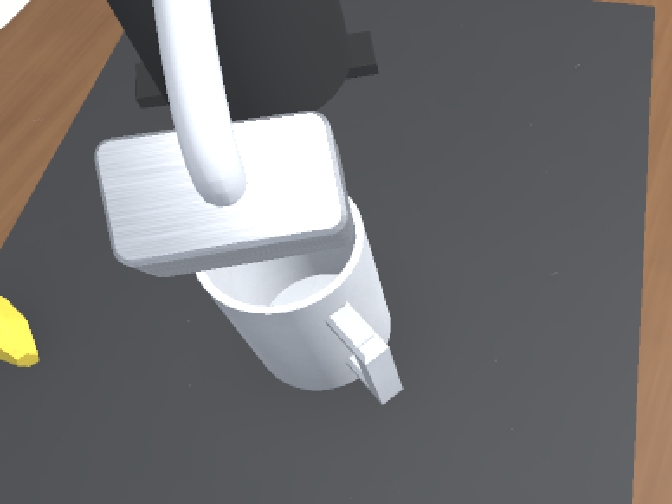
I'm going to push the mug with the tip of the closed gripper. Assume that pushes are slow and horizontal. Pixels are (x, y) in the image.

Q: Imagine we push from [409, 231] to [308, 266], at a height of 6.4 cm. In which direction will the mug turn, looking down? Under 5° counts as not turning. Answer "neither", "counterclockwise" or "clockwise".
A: neither
